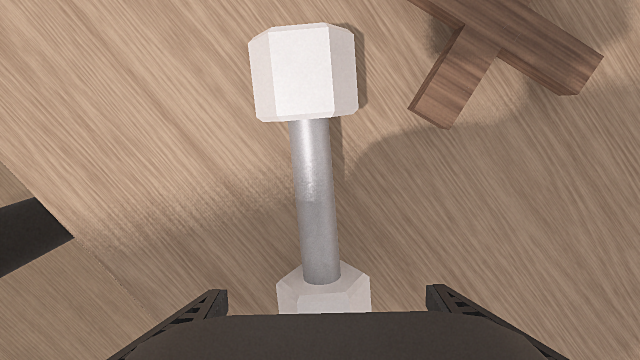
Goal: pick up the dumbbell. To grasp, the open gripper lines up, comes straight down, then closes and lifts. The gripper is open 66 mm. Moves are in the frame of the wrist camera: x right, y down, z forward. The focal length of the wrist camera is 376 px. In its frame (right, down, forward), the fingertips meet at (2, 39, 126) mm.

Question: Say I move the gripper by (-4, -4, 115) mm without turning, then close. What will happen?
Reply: It swings in the fingers, since they grip too far from its center of mass.

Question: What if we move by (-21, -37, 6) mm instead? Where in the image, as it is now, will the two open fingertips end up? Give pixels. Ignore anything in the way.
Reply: (173, 189) and (361, 184)

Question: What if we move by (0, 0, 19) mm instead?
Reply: (240, 283) and (411, 279)
